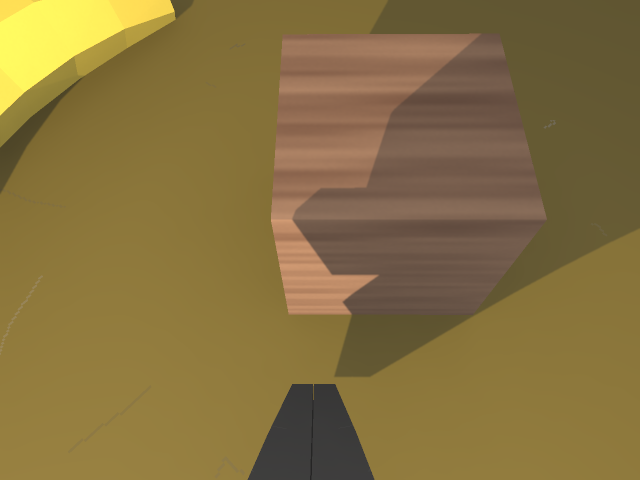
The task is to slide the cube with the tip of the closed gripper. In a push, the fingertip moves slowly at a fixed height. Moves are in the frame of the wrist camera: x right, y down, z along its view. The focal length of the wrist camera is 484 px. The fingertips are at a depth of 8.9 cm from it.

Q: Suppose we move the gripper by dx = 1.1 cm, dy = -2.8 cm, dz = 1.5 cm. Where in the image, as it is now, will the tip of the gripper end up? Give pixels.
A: (364, 255)

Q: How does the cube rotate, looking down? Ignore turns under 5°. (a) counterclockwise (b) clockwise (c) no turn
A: c

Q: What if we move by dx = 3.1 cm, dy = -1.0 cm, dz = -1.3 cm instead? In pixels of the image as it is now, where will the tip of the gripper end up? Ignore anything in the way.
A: (510, 379)

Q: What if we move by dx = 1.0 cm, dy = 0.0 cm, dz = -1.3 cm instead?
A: (375, 441)
